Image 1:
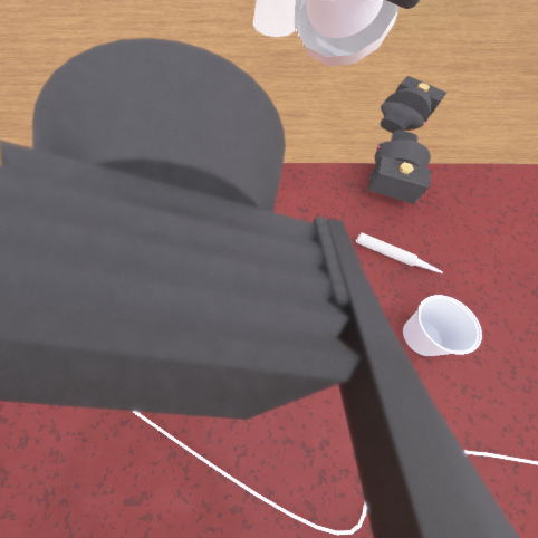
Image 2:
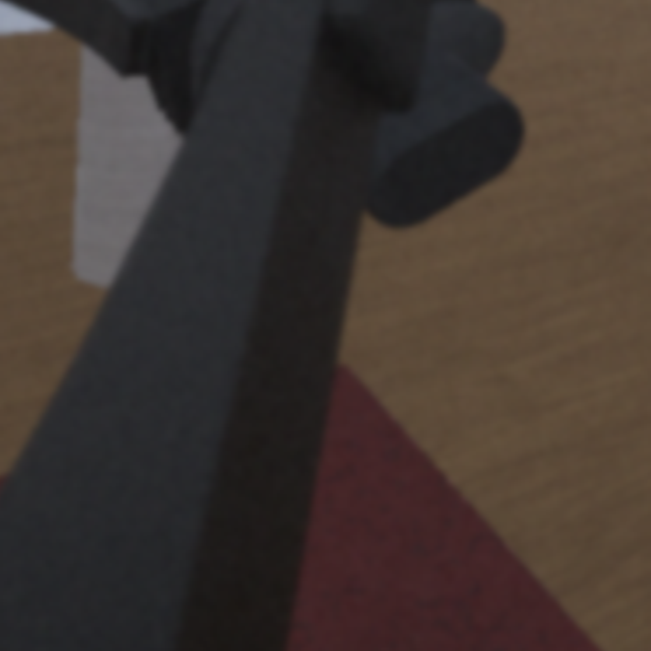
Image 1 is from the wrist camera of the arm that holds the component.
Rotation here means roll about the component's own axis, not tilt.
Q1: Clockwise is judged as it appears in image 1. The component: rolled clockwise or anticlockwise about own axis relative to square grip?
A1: Clockwise

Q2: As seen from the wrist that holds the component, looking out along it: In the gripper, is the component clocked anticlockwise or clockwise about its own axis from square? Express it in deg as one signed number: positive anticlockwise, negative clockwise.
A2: -21

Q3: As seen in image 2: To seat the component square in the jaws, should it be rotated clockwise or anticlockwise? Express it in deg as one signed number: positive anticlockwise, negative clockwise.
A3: -21

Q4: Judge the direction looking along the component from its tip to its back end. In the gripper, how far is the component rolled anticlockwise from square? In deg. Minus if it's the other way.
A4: +21

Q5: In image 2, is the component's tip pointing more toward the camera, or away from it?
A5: Toward
